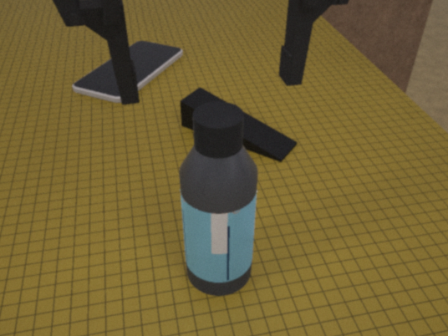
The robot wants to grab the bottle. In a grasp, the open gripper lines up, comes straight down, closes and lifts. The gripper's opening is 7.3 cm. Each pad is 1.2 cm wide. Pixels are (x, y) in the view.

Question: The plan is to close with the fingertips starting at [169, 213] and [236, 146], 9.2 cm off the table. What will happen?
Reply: It's held firmly, and lifts cleanly.
